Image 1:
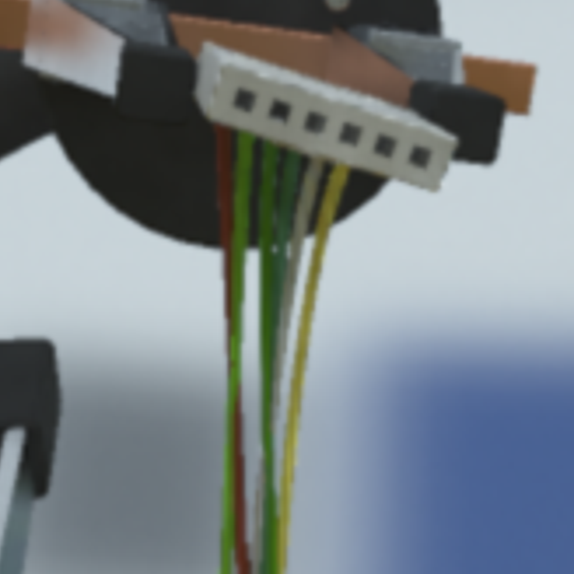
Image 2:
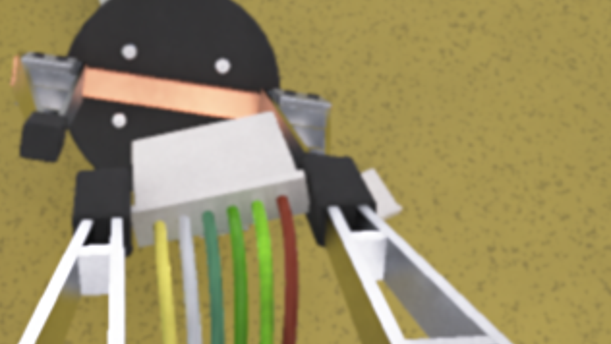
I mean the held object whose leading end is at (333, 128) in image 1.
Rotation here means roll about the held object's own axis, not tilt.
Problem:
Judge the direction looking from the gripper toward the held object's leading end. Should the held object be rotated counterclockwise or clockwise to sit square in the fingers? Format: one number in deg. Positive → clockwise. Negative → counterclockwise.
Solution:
11
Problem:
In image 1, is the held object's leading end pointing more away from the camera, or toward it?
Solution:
toward
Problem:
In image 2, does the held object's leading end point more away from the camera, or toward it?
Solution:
away
